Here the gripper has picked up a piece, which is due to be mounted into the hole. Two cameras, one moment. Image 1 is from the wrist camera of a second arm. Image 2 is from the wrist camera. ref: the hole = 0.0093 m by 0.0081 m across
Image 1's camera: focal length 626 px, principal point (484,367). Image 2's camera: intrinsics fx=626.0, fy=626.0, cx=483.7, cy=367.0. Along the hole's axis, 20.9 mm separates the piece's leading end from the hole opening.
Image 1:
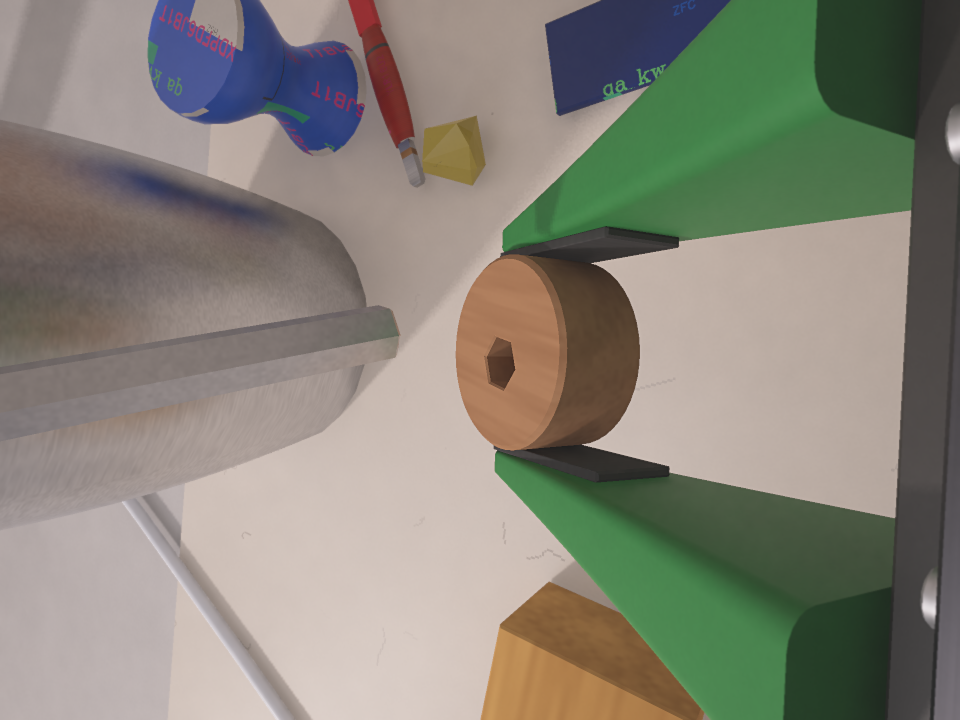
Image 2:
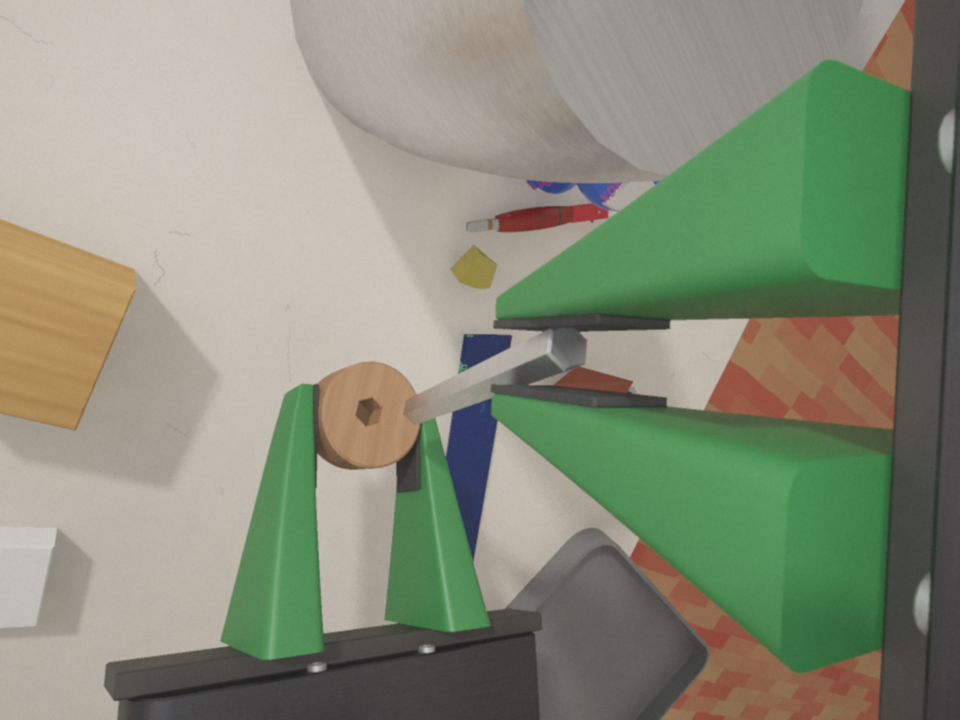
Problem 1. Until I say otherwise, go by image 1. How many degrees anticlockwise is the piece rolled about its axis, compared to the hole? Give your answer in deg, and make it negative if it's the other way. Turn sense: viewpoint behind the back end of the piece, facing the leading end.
+2
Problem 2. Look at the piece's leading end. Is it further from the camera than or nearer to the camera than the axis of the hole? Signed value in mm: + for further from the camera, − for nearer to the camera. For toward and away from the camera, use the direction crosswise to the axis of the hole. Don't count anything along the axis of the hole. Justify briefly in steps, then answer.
Image 1: leading end at (390,330), hole at (499,362)
Image 2: leading end at (416,410), hole at (369,411)
Let g be the gap along the axis, d the offset away from image 1's camera, and s the offset downward in image 1
s ≈ -4.8 mm
In image 1 it looks 16.7 mm out along the axis: 0.84 g + 0.55 d + 0.01 s = 16.7
In image 2 it looks 2.6 mm across the axis (down is positive): -0.96 d - 0.27 s = 2.6
Solving: g = 20.8 mm, d = -1.4 mm
Answer: -1.4
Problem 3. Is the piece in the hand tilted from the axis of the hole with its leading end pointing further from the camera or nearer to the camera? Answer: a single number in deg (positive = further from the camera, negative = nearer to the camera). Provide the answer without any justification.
-1
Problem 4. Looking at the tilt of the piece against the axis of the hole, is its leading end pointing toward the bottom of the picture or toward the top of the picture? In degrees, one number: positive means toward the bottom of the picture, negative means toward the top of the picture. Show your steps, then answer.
Leading end at (390,330)
30 mm back along its center line: (176,370)
If it were straight, that would be at (171,323)
The difference has a component of 47.1 px toward the bottom of the picture
At about 7.79 px/mm, that's 47.1 / 7.79 = 6.0 mm
Its back end leans asin(6.0 / 30) = 12° that way, so its leading end points toward the top of the picture
Answer: -12
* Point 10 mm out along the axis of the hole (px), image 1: (448,362)
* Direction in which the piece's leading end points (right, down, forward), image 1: [0.84, -0.20, 0.50]
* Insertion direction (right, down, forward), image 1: [0.85, 0.00, 0.53]
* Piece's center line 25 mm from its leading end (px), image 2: (446,397)
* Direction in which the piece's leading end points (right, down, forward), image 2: [-0.40, 0.19, 0.90]
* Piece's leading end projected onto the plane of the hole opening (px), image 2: (383,417)
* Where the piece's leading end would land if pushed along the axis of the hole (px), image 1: (503,334)
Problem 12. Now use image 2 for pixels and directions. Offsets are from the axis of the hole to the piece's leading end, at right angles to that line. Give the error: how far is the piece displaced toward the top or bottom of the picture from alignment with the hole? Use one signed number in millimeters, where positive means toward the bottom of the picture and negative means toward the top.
+2.5 mm
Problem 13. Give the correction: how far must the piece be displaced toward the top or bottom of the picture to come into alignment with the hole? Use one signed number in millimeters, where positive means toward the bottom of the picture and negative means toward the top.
-2.5 mm
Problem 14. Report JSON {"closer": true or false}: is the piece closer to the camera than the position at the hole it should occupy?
{"closer": false}
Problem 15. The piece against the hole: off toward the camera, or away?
away
